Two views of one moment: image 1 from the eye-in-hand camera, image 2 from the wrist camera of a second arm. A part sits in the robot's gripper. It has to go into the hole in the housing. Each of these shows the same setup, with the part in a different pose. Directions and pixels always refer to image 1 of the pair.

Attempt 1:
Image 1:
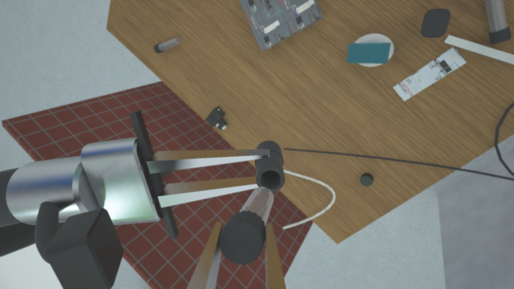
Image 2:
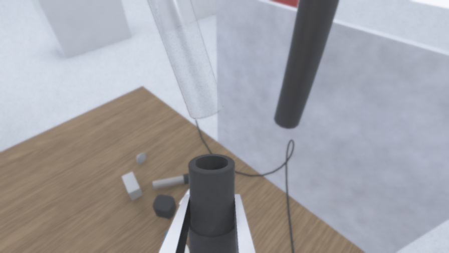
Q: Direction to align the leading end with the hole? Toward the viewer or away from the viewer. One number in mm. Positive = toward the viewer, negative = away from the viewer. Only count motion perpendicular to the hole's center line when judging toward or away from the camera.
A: -0.5

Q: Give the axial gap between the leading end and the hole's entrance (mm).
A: 25.9

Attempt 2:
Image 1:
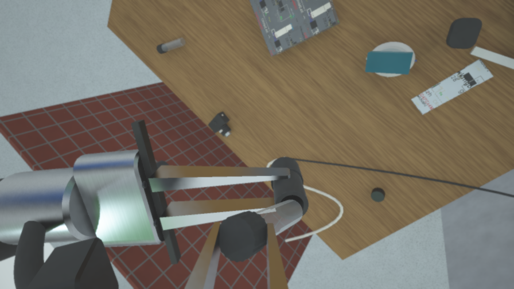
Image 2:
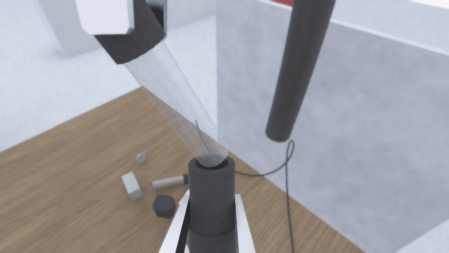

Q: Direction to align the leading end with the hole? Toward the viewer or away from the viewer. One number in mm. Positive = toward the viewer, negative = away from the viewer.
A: +1.5

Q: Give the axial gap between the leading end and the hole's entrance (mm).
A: 4.0

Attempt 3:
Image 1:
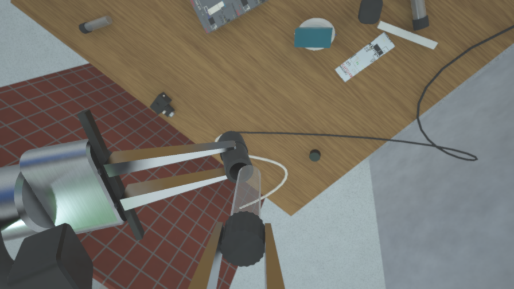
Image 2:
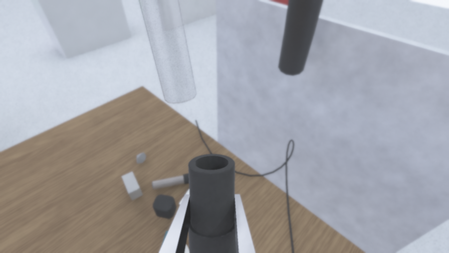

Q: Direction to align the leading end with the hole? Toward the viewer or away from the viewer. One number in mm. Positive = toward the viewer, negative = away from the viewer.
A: -13.5

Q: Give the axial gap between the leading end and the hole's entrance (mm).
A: 30.5
